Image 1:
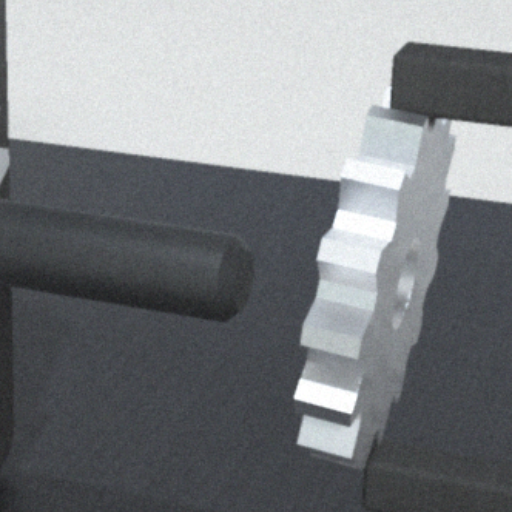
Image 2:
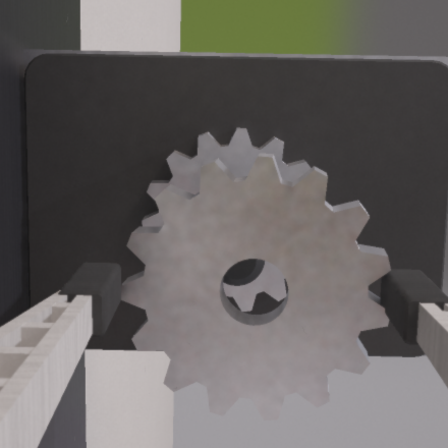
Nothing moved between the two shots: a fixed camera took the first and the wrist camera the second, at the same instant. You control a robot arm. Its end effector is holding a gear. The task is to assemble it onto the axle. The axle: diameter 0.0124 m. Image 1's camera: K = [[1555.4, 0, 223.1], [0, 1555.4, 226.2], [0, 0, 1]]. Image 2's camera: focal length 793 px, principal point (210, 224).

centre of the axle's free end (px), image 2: (237, 260)
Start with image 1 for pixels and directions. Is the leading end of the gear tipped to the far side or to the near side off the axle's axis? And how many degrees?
2° to the near side
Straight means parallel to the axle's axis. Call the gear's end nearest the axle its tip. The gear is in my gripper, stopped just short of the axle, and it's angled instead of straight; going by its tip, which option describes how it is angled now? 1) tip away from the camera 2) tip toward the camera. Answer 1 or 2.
2
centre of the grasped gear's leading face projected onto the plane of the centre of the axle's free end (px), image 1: (248, 254)
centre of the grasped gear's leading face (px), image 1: (354, 270)
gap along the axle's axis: 15.2 mm
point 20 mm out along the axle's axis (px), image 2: (238, 283)
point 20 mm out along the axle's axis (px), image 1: (385, 303)
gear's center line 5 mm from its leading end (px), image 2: (254, 289)
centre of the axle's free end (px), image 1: (244, 280)
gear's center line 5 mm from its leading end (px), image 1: (389, 279)
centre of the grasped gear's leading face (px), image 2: (255, 283)
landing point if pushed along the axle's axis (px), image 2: (253, 265)
